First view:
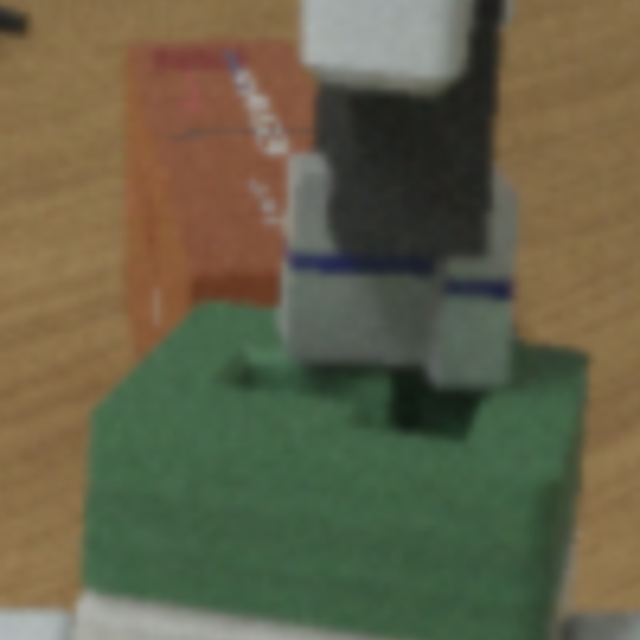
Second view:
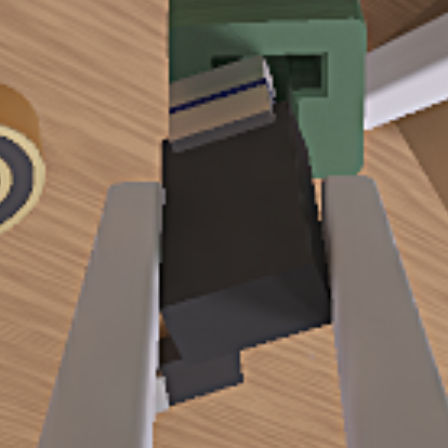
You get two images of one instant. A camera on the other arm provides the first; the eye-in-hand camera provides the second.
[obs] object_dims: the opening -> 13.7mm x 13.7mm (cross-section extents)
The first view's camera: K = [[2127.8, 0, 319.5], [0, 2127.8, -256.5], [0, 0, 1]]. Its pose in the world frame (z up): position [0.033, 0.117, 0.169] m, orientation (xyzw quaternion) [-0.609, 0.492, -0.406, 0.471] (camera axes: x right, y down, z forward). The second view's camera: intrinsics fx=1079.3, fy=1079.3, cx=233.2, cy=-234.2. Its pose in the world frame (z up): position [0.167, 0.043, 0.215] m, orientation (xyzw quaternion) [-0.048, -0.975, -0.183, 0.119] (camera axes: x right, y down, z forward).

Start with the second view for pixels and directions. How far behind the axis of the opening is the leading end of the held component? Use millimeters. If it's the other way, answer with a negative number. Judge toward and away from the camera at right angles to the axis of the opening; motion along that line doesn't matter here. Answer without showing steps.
-0.9

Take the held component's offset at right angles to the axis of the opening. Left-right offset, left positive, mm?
4.6 mm

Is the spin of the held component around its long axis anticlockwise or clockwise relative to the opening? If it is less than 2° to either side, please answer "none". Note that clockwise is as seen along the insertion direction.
anticlockwise

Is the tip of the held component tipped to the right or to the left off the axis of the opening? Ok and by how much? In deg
left, 1°

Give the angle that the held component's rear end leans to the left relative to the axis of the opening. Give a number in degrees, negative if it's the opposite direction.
-1
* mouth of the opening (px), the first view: [357, 381]
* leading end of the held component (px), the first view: [384, 351]
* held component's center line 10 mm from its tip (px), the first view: [396, 180]
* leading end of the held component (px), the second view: [231, 103]
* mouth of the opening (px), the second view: [268, 103]
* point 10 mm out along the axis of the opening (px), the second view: [273, 160]
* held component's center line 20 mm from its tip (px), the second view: [241, 225]
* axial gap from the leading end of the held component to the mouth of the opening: 0.5 mm
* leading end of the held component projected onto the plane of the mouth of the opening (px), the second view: [231, 100]
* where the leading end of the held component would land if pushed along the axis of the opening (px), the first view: [384, 360]
